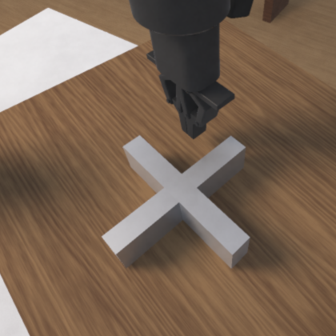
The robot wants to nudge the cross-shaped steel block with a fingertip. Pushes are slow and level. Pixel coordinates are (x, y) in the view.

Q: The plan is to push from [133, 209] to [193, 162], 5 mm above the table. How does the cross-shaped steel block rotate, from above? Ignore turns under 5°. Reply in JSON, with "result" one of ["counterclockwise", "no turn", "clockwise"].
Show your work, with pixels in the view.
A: In the view, it goes mostly right.
The center of mass is at [182, 197]. Projected to the push's height, it's at [183, 203].
The push's line passes above the center of mass.
Pushing right, above the center of mass, turns it clockwise.
Answer: {"result": "clockwise"}
